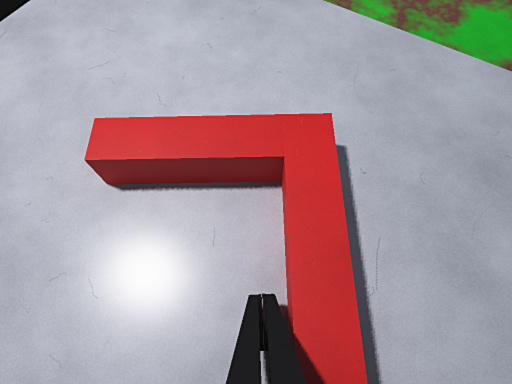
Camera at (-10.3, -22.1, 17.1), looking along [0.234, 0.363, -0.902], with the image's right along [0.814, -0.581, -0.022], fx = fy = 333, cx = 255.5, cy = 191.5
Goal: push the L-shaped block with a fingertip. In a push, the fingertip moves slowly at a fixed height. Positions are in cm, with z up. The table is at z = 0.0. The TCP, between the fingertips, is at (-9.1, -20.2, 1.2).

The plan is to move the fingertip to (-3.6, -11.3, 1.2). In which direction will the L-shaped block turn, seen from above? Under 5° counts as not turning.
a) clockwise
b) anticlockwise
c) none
c

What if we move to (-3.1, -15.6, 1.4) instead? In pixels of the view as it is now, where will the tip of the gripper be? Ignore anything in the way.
(301, 158)

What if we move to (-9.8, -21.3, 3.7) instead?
(262, 323)
